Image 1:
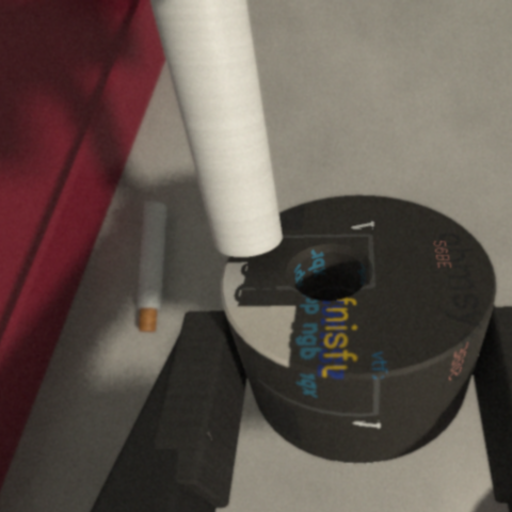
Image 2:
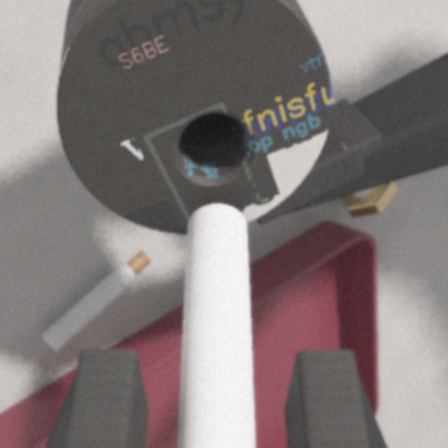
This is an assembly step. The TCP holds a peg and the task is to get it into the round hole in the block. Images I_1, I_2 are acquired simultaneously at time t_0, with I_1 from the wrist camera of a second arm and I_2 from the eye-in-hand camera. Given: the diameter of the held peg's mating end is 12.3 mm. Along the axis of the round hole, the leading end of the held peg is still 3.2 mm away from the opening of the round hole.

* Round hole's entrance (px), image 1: [329, 270]
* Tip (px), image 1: [248, 239]
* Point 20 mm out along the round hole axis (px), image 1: [321, 168]
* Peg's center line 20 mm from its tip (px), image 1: [225, 126]
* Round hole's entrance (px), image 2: [214, 150]
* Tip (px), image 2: [217, 227]
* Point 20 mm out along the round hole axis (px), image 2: [228, 215]
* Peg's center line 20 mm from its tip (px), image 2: [216, 300]
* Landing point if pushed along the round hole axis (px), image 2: [215, 217]
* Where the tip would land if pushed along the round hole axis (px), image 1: [252, 253]

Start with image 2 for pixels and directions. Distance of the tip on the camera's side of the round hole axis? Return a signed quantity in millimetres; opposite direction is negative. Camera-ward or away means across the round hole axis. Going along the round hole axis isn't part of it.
-15.7

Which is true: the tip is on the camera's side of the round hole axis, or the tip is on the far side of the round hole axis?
Far side

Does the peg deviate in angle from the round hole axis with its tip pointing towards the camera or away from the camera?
Towards

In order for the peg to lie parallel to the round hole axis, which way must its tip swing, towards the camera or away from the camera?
Away

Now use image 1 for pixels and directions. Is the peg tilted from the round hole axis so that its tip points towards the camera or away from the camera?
Towards

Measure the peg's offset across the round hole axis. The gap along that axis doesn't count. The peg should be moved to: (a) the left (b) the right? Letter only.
b

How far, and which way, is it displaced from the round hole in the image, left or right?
13.6 mm left
